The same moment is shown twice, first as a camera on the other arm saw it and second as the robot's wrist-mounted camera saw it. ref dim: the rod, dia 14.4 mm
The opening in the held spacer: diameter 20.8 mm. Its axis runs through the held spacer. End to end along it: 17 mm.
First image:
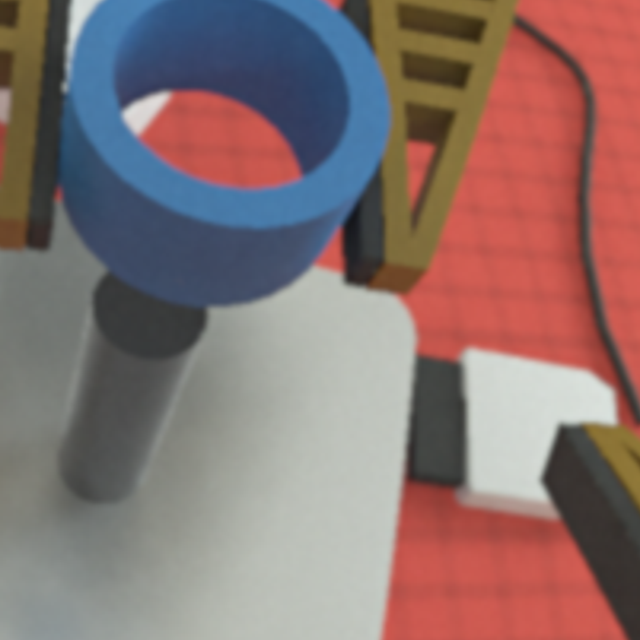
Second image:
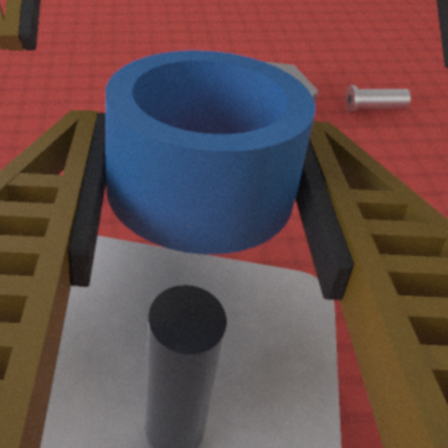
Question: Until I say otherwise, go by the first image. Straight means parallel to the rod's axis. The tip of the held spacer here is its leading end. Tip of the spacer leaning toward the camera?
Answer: No
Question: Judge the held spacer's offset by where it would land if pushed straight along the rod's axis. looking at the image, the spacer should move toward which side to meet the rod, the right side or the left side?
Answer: the left side
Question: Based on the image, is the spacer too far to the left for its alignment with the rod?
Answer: No
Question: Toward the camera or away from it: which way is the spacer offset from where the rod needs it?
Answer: Toward
